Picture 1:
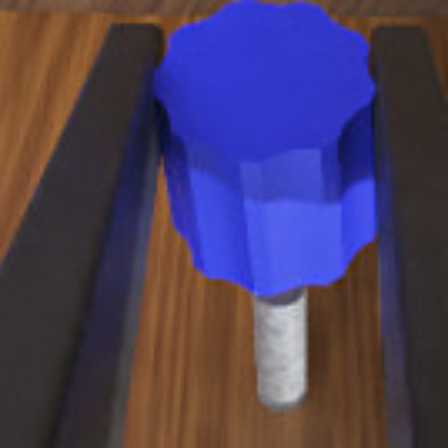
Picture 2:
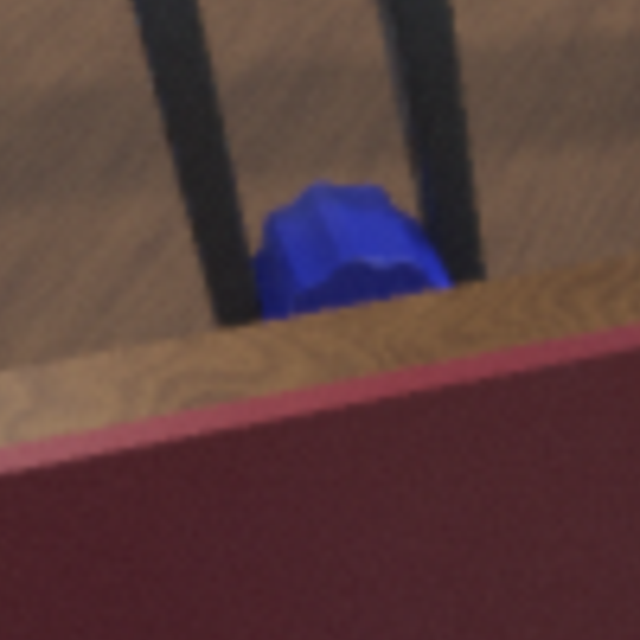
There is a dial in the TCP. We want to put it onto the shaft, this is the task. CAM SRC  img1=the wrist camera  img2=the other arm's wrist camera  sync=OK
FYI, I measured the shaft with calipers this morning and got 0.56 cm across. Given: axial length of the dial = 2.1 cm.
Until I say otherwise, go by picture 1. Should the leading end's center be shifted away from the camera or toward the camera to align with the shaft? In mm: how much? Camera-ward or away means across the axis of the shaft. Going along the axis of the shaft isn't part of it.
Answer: away, 1.5 mm
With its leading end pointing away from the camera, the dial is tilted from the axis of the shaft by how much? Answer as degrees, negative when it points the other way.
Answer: +0.1
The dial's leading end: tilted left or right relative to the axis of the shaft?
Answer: right
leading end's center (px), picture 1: (276, 214)
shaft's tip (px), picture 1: (278, 286)
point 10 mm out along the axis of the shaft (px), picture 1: (277, 232)
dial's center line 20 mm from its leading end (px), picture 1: (263, 81)
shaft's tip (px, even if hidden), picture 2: (396, 413)
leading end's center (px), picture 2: (372, 339)
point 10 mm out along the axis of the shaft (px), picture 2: (381, 371)
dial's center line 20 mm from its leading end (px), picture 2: (340, 263)
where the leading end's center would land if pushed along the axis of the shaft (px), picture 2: (394, 401)
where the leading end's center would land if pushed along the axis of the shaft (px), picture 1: (278, 297)
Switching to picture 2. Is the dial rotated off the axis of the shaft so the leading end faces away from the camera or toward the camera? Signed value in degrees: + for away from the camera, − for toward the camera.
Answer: +0.5
